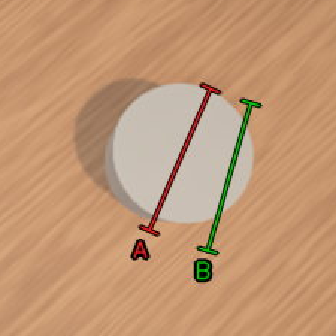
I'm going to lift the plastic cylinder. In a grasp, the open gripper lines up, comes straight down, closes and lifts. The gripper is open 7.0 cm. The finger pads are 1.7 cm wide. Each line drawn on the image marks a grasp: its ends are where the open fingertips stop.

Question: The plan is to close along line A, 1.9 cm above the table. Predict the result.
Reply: It's held firmly, and lifts cleanly.
